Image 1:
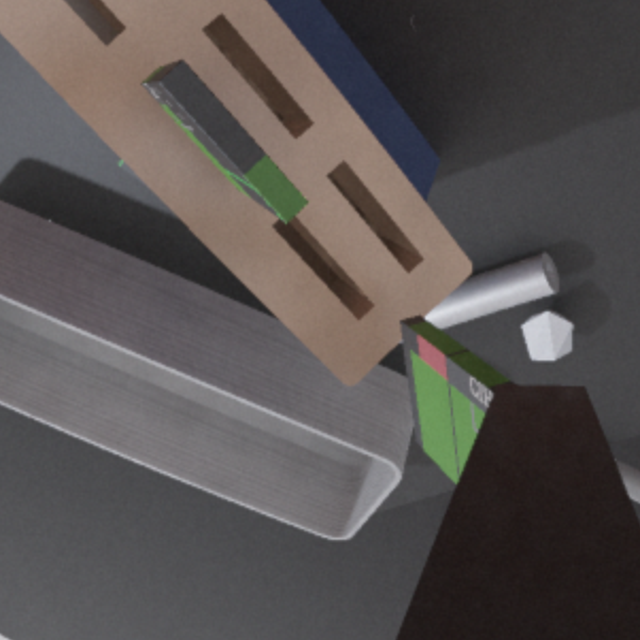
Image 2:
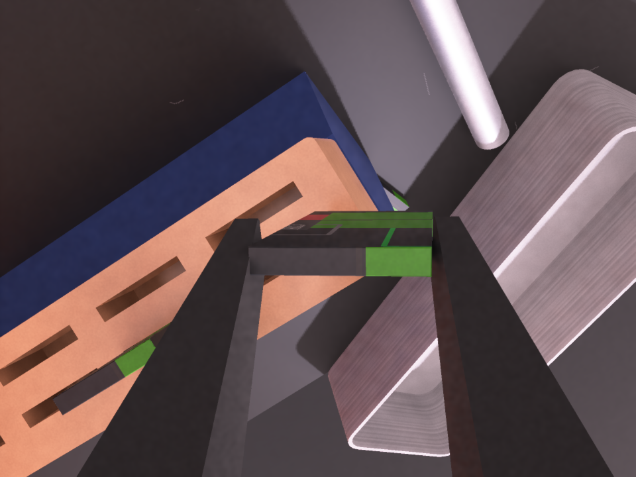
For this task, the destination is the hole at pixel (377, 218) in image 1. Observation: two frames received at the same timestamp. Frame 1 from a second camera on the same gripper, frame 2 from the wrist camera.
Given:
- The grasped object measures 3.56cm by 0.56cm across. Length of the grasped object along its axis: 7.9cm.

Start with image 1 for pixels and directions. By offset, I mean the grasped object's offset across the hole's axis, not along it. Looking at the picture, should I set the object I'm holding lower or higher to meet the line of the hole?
higher
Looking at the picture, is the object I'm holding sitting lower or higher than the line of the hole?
lower
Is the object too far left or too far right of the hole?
right
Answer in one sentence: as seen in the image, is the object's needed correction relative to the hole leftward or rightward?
Its needed correction is leftward.
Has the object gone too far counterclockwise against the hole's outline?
No
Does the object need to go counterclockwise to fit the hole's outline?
Yes
